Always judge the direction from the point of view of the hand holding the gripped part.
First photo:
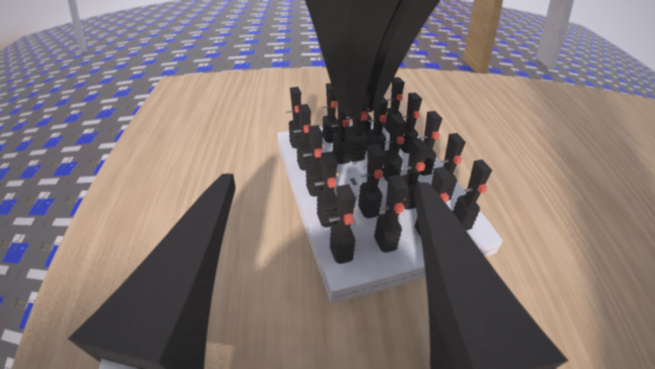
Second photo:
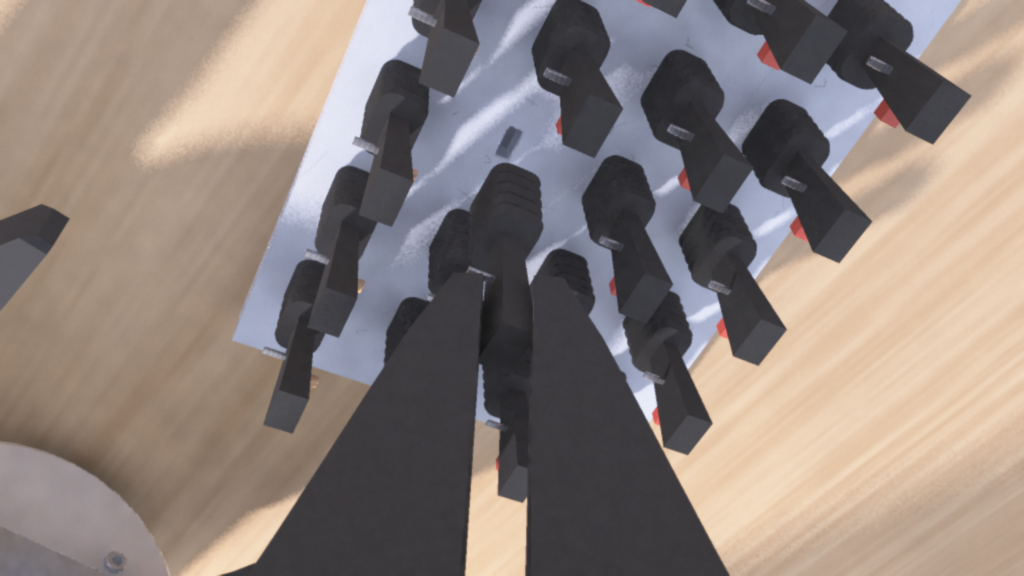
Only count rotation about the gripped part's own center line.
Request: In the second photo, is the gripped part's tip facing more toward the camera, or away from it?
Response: away
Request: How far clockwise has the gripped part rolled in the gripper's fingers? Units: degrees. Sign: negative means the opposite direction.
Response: 25
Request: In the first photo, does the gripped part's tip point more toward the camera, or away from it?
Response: away
